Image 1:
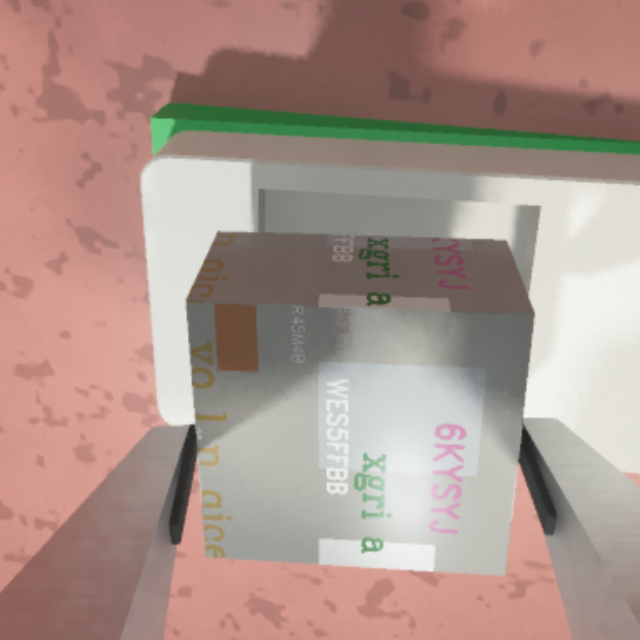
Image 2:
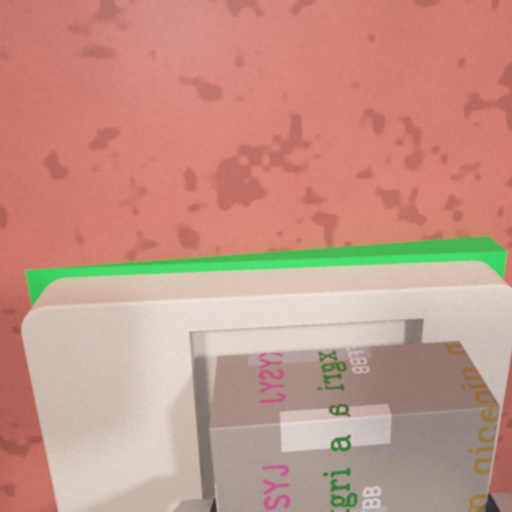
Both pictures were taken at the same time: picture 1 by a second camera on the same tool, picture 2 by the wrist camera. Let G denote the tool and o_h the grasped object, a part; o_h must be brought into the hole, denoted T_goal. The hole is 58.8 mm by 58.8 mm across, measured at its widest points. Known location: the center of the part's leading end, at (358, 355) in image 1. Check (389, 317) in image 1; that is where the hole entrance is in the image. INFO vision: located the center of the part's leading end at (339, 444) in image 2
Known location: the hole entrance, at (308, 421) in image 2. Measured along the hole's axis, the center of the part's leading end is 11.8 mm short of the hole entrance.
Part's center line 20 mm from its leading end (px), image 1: (355, 426)
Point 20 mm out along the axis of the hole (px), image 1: (388, 377)
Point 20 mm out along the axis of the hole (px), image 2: (319, 476)
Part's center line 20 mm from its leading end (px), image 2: (352, 508)
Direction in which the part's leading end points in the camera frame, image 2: [-0.11, -0.38, 0.92]
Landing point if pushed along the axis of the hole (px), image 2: (332, 414)
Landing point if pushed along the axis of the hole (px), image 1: (361, 322)

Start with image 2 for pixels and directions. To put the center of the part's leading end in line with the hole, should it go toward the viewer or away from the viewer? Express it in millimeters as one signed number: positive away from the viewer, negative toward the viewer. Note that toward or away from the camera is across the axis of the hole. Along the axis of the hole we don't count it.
0.5

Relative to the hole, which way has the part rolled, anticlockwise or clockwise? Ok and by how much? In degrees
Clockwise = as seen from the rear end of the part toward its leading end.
Anticlockwise, 1 deg

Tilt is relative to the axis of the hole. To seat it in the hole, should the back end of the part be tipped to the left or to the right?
right

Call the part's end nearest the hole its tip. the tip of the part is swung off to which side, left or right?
right

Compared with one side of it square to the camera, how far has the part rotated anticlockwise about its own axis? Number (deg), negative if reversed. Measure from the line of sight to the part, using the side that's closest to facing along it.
-9

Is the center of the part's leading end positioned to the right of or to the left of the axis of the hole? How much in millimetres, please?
Right, 6.5 mm

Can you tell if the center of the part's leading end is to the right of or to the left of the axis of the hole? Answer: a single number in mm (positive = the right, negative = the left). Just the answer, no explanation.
6.5
